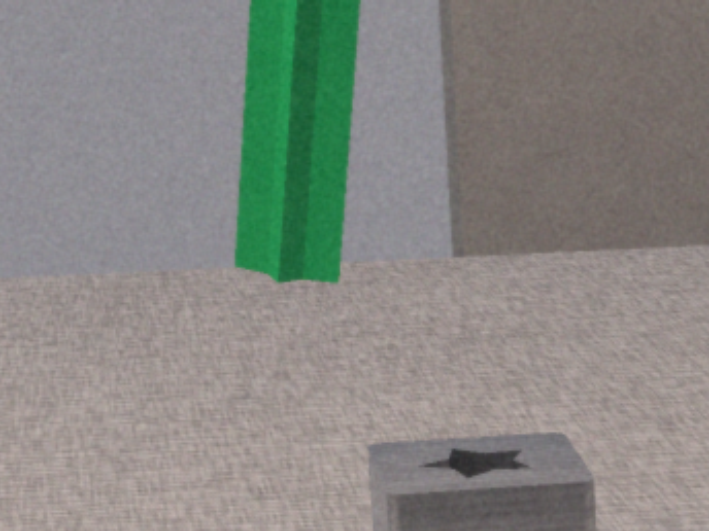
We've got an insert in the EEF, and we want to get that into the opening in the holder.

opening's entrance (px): x=478, y=462
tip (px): x=290, y=271
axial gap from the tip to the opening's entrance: 34.3 mm
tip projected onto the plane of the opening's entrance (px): x=306, y=475
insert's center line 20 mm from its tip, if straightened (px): x=280, y=146
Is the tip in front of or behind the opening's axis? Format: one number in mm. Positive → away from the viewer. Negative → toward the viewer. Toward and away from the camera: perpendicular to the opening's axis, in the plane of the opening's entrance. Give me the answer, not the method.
-4.3
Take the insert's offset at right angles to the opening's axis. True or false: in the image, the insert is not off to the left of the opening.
False
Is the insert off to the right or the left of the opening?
It's off to the left.
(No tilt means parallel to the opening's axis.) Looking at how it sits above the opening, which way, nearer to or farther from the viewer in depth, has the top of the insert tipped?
Toward the viewer
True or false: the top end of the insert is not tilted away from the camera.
True
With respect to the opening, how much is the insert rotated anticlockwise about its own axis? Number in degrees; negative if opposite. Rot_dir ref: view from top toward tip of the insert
1
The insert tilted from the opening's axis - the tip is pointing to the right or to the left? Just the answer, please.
left
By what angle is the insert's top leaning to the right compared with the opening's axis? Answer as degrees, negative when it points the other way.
8
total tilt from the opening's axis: 9 degrees
